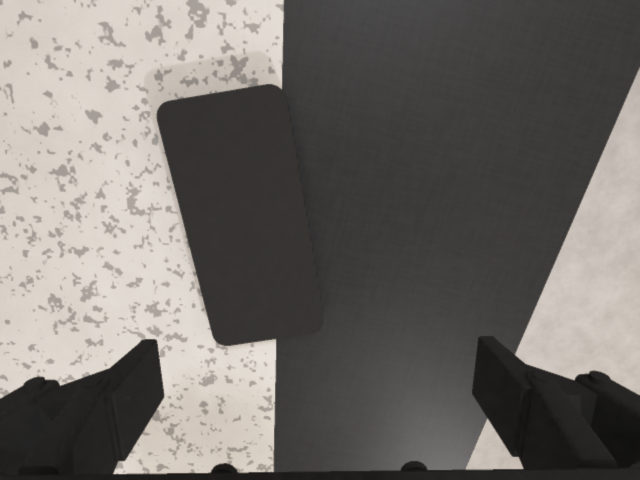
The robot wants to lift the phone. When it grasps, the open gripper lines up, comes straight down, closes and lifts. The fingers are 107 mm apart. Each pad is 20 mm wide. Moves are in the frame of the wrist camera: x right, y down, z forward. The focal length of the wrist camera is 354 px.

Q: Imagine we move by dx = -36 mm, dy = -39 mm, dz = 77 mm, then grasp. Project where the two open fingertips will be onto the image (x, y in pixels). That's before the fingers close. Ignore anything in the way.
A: [159, 249] and [350, 247]

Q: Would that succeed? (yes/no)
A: no
